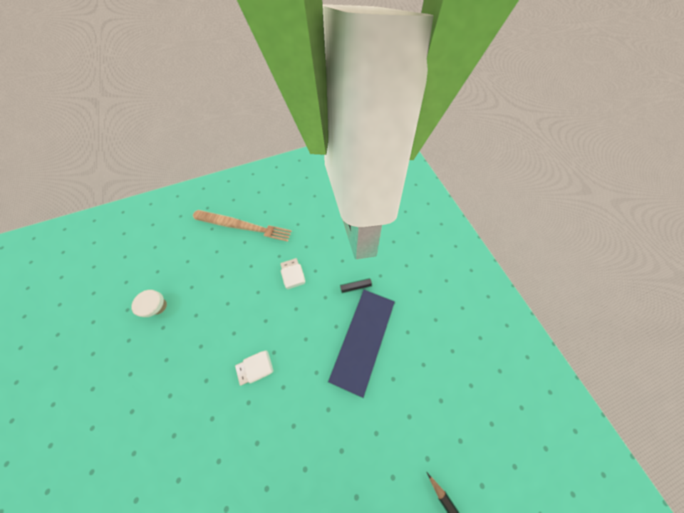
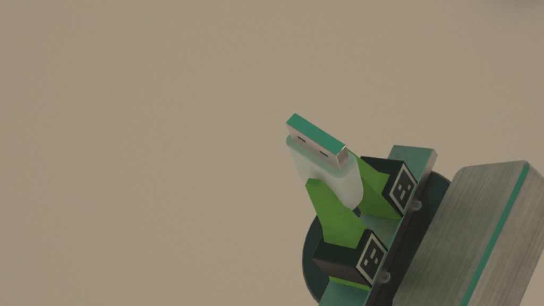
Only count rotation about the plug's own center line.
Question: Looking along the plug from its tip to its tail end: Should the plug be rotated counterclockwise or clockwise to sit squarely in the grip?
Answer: Counterclockwise

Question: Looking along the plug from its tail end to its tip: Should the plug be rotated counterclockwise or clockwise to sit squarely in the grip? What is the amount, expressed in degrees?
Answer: 16° clockwise

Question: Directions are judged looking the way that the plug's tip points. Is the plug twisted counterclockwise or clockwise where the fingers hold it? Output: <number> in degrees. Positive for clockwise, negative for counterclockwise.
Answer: -16

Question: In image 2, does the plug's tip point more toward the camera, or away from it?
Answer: Toward
